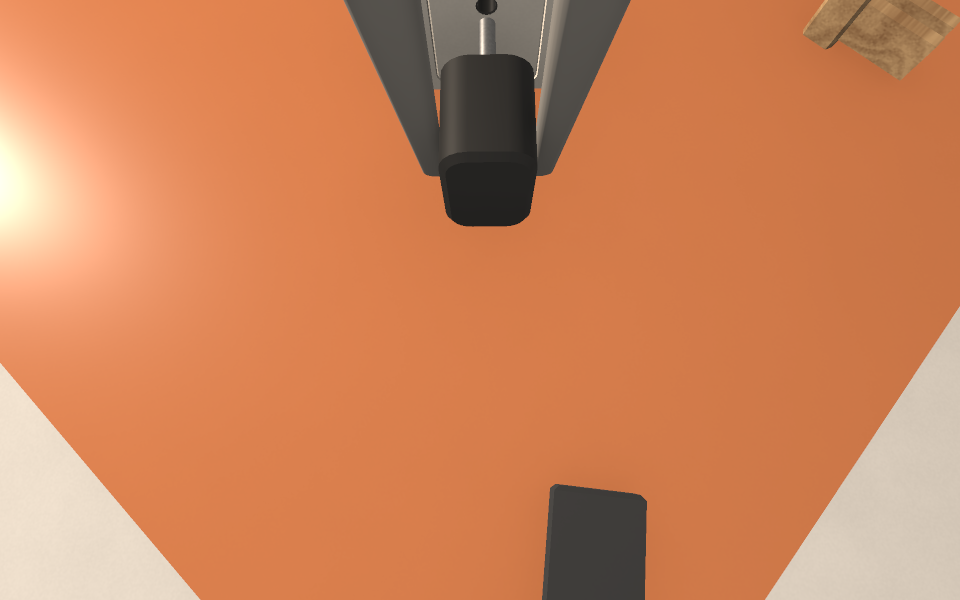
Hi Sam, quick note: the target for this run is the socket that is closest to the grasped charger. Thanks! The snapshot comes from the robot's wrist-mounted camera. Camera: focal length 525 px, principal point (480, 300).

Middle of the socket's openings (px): (486, 34)
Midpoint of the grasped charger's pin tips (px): (487, 50)
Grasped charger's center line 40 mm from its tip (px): (487, 180)
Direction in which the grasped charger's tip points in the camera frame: [0.00, -0.96, 0.29]
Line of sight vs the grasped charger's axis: 48 deg
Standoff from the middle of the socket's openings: 5.2 mm
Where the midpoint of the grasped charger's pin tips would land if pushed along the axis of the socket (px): (486, 34)
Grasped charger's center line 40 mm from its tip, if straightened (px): (487, 180)
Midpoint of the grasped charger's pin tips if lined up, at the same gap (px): (486, 49)
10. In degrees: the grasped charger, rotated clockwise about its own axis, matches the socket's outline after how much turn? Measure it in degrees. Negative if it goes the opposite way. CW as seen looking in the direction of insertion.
0
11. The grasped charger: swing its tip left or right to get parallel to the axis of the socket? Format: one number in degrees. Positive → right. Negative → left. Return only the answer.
0
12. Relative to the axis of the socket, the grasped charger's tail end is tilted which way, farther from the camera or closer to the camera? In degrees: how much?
0 deg
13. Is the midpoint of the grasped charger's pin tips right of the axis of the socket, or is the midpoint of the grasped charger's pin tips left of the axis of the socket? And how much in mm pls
Right, 0.1 mm
